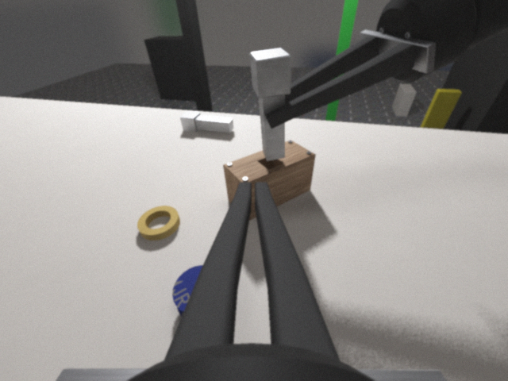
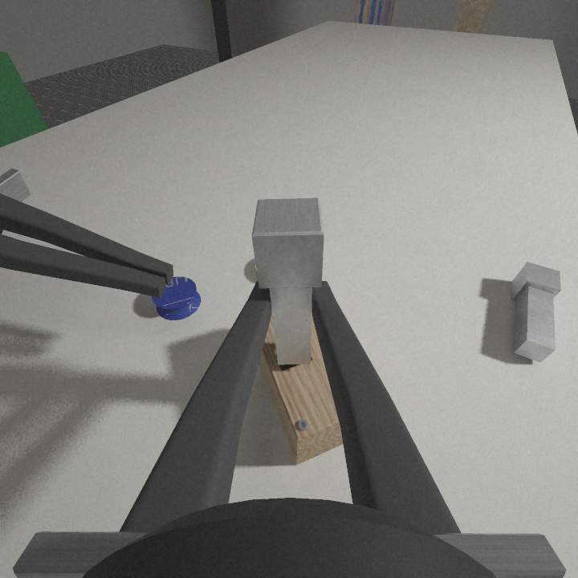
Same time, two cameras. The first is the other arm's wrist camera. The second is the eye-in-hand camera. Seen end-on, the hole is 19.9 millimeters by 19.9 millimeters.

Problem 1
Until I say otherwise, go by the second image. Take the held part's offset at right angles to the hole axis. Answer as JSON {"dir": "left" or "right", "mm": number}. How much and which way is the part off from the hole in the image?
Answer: {"dir": "right", "mm": 2}

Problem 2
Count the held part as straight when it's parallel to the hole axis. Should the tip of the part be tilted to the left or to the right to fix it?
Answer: The tip should be tilted to the left.

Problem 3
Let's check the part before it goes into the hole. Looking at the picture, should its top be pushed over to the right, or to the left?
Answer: Right

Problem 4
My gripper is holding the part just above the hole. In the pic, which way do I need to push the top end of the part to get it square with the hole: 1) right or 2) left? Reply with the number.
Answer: 1

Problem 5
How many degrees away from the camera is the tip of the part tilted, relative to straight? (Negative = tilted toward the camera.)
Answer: -3°

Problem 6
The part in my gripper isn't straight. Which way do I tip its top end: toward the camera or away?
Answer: Toward the camera.

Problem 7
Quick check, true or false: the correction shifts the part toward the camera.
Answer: False

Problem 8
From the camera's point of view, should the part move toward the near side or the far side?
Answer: Toward the far side.

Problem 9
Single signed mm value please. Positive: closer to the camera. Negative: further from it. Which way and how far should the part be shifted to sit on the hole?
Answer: -4

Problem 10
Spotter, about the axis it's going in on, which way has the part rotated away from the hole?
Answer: Clockwise
